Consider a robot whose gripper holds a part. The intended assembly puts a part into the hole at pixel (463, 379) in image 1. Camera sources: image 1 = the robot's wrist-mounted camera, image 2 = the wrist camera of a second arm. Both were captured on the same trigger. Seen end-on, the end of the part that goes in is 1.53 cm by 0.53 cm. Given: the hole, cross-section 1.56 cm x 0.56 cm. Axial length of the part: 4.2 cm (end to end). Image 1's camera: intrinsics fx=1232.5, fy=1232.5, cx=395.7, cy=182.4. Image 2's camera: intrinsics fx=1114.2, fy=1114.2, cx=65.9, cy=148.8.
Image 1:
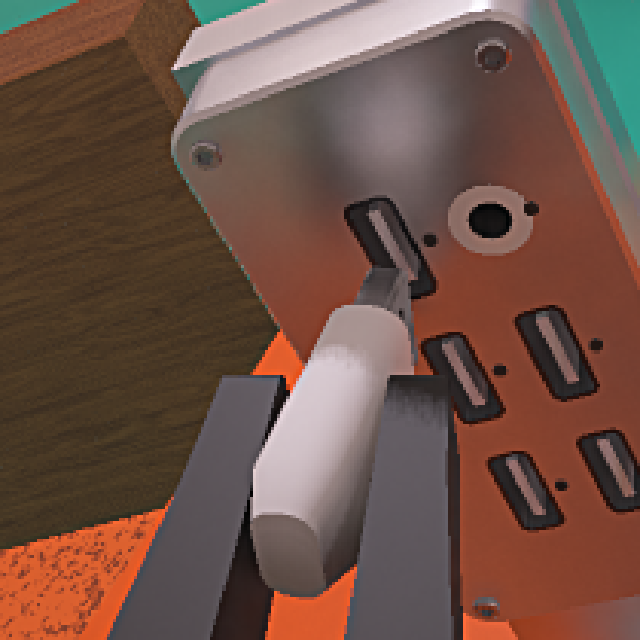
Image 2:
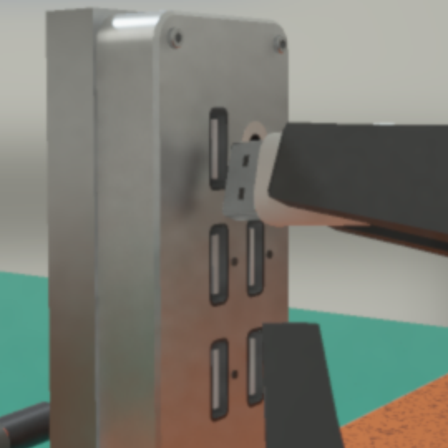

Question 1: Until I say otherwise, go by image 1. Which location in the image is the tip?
(393, 314)
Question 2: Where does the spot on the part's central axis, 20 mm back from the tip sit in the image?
(349, 415)
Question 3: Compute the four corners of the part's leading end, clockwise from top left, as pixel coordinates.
(367, 265), (407, 268), (418, 361), (380, 358)
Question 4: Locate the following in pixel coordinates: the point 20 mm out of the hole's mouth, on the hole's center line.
(451, 486)
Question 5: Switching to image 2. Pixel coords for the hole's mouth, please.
(219, 264)
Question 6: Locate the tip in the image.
(234, 181)
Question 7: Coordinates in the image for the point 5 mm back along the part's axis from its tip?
(253, 180)
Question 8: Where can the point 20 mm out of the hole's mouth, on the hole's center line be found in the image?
(305, 273)
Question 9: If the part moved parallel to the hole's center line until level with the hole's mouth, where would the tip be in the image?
(213, 180)
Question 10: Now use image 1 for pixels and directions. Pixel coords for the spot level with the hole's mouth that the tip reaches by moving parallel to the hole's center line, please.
(398, 290)
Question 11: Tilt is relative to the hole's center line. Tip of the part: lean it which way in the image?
Left
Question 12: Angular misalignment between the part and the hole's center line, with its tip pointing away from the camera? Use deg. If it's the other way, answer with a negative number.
1
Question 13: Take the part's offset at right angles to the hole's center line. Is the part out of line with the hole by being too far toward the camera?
Yes
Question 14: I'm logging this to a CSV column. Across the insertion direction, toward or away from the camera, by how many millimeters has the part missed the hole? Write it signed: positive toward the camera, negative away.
14
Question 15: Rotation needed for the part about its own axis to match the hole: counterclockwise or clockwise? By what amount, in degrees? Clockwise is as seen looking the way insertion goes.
18° counterclockwise
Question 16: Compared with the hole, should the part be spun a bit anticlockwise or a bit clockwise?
anticlockwise
